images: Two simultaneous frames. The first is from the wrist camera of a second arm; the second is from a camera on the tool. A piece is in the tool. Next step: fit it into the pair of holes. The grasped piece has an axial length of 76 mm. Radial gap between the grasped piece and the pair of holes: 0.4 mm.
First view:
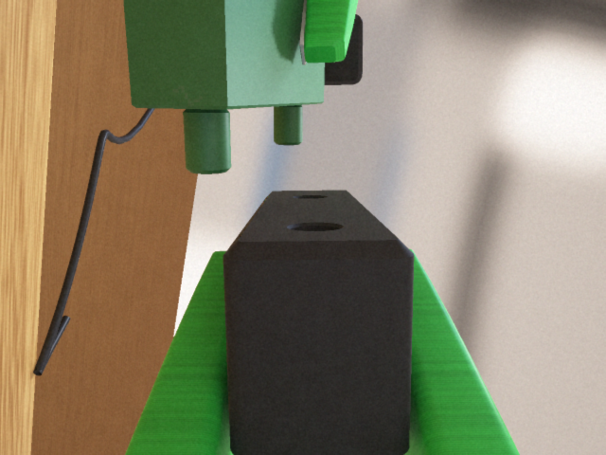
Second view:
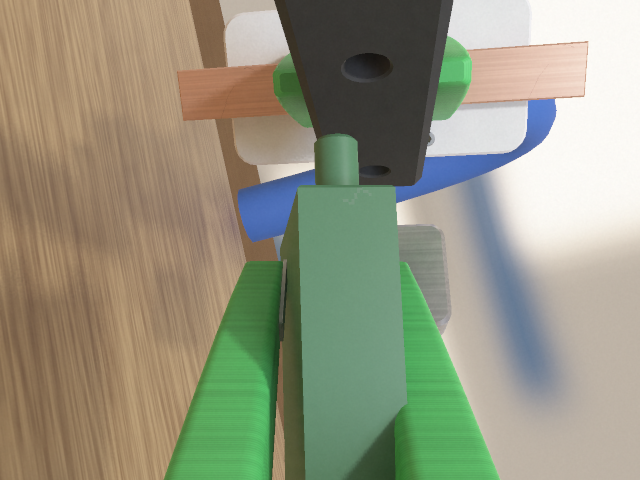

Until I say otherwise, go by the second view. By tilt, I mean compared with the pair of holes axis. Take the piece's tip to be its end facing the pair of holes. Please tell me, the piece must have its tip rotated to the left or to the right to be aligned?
To the right.

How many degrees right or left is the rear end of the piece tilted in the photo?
2° right.

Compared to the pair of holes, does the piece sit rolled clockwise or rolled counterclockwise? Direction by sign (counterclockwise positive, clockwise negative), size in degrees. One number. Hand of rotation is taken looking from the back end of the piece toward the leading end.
-14

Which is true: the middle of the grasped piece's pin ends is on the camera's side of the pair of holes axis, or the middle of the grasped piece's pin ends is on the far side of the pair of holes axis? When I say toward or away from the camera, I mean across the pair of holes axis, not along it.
camera's side

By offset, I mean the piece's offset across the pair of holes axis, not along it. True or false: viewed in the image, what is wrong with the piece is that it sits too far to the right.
False

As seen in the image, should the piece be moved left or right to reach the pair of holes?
Right

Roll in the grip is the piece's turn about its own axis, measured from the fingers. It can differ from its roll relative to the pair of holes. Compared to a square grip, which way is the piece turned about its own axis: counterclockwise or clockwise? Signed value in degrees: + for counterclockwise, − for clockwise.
-6
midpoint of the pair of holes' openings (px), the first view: (312, 208)
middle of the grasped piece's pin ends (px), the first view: (257, 154)
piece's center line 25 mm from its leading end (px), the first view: (255, 5)
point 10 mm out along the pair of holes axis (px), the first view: (311, 152)
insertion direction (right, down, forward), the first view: [0.01, 0.99, 0.16]
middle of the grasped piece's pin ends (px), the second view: (319, 178)
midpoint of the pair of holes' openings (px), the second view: (371, 130)
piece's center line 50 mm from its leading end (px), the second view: (328, 460)
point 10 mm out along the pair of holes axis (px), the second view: (372, 180)
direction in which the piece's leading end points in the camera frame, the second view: [-0.03, -0.99, 0.14]
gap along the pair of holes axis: 9.7 mm
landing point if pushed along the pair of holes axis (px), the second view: (319, 130)
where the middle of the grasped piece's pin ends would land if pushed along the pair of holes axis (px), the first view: (258, 207)
